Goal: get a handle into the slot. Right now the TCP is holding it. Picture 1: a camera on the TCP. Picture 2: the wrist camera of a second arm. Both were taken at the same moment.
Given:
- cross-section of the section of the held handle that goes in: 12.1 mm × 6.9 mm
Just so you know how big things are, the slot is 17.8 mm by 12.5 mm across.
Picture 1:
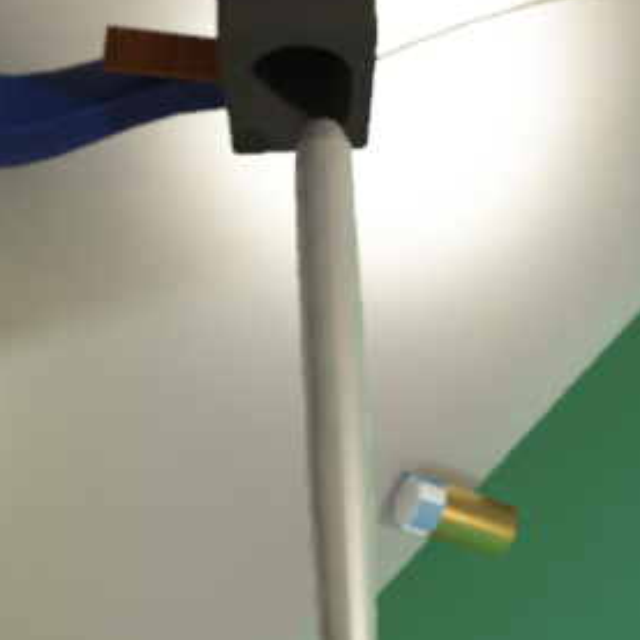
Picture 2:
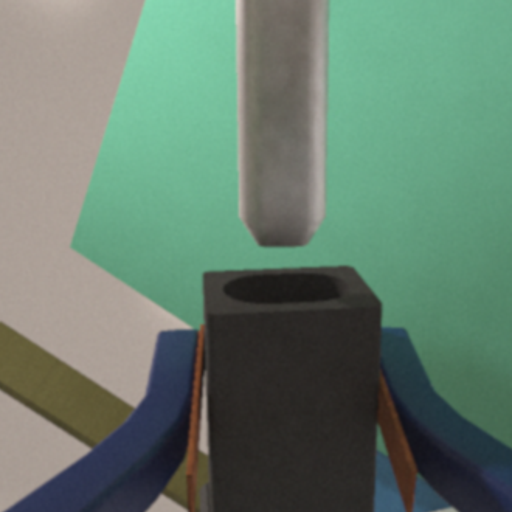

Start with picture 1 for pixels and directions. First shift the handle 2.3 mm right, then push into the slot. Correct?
No. That move goes the wrong way. Shift the handle 2.3 mm left. Then guide it straight in.
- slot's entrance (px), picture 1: (299, 96)
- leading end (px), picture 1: (321, 138)
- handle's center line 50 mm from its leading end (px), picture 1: (342, 556)
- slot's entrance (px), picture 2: (286, 287)
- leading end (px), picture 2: (282, 243)
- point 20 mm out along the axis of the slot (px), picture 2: (286, 144)
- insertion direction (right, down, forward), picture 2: [0.01, 0.97, 0.25]
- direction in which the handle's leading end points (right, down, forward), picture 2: [0.01, 0.97, 0.25]
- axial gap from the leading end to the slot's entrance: 5.7 mm
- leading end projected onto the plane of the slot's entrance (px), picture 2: (282, 282)
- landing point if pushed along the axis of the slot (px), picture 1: (319, 94)

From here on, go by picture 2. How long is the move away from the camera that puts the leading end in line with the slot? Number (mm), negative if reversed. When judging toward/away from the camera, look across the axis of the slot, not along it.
-2.3

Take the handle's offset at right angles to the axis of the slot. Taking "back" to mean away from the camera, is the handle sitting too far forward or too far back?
too far back
